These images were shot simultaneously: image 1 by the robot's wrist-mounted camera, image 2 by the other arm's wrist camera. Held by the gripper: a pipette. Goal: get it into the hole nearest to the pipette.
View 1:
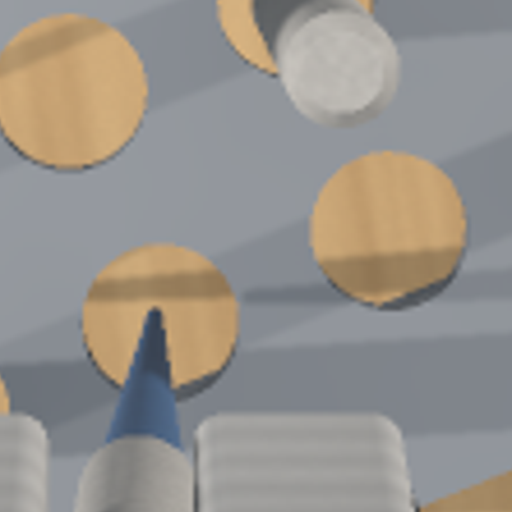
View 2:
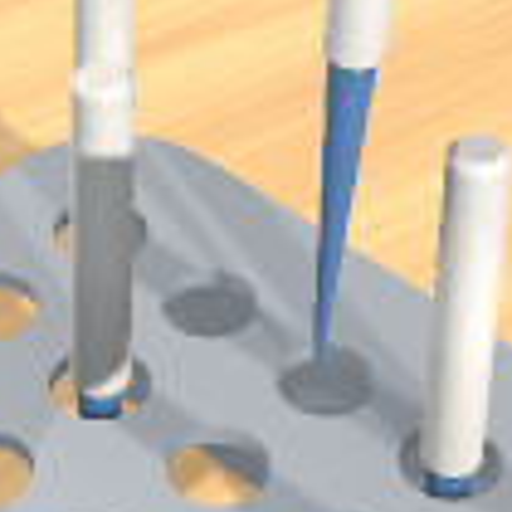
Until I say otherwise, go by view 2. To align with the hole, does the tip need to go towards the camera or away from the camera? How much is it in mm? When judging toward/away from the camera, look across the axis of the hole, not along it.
away, 1 mm
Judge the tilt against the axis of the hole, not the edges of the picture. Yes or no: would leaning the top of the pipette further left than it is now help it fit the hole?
yes
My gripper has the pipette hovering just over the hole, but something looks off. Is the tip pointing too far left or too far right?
Too far left.
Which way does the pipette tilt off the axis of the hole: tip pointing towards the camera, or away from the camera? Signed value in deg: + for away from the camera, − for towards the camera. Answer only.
+0.9
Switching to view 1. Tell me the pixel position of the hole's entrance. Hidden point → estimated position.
(160, 323)
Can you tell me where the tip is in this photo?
(155, 315)
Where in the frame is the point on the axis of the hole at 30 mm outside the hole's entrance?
(168, 429)
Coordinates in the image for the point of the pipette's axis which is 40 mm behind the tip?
(139, 487)
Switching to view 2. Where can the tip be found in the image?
(318, 358)
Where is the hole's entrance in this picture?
(326, 379)
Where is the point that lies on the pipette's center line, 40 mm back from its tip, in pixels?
(352, 63)
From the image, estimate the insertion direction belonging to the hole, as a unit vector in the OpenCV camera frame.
[-0.04, 0.89, 0.46]
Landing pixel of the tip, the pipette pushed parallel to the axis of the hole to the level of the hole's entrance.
(316, 386)
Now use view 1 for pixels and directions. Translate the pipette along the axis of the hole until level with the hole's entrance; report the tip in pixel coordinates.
(154, 303)
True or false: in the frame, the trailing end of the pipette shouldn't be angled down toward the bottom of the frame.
True
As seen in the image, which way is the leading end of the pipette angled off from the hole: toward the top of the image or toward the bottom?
top
